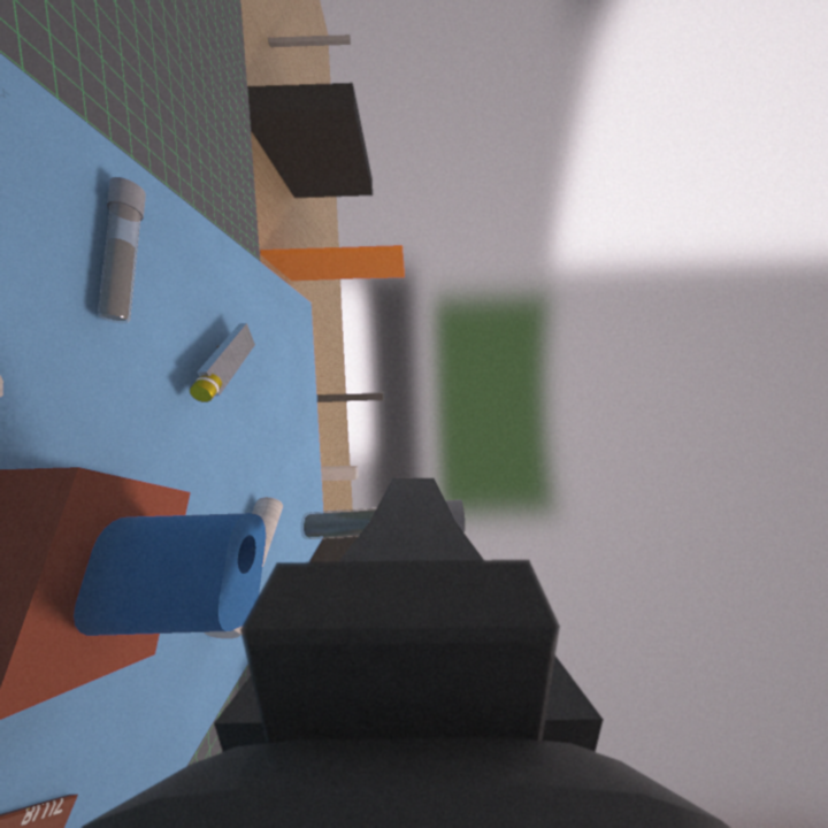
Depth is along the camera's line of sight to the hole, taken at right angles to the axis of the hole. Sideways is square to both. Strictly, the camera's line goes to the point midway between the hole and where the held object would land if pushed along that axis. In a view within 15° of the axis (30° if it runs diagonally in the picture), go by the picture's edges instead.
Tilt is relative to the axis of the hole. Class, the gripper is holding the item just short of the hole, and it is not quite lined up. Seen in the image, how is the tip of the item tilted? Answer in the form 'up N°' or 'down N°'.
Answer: down 2°
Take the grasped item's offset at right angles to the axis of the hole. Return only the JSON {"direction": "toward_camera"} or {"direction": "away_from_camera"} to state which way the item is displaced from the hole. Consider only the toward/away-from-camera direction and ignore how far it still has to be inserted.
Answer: {"direction": "away_from_camera"}
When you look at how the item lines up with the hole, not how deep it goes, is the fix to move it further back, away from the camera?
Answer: No
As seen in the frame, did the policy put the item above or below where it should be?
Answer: Above
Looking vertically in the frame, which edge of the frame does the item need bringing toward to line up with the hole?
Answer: The bottom edge
